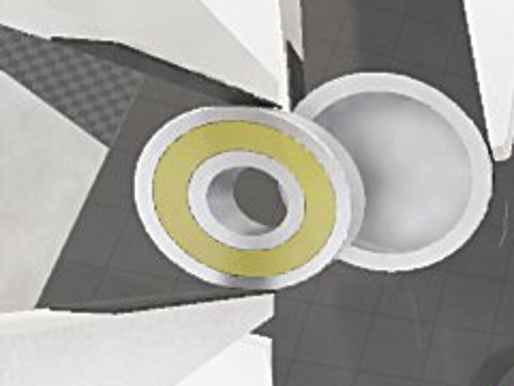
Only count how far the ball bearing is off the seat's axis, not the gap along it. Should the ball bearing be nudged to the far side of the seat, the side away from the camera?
No
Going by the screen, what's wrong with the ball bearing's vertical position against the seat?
It's low
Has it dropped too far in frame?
Yes
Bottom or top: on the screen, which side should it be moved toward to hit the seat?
top
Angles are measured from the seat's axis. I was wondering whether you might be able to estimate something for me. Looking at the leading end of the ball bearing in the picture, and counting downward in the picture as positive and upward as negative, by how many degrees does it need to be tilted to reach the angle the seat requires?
+4°
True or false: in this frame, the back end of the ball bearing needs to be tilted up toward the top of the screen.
True
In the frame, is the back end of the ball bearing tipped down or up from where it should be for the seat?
down
